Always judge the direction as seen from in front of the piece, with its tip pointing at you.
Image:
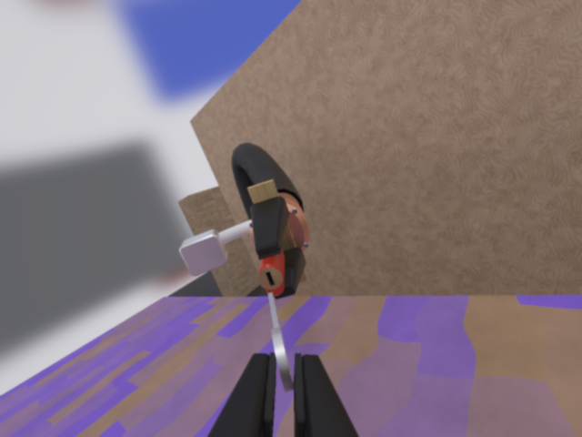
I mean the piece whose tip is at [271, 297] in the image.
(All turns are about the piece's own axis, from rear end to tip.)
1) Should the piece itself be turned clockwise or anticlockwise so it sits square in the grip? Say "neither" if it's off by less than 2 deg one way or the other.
anticlockwise
